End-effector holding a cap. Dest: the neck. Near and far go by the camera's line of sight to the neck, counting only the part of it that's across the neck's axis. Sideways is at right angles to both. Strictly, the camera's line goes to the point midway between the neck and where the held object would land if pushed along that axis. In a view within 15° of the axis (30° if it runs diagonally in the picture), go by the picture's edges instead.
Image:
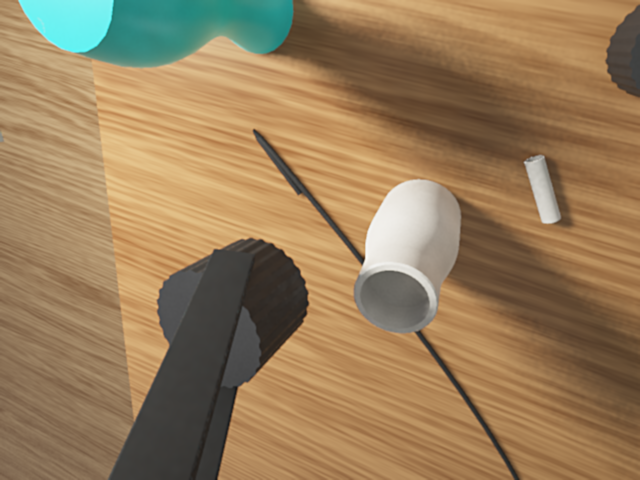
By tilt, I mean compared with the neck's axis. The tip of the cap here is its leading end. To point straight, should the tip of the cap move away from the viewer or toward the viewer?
toward

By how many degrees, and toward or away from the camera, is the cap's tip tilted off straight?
3.3 degrees, away from the camera.

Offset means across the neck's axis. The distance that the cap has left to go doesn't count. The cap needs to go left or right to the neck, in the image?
Right

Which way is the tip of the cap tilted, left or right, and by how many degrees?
Right, 7.7 degrees

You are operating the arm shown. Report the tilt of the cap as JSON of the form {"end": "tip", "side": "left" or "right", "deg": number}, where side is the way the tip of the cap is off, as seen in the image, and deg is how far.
{"end": "tip", "side": "right", "deg": 7.7}

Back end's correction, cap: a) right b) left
a
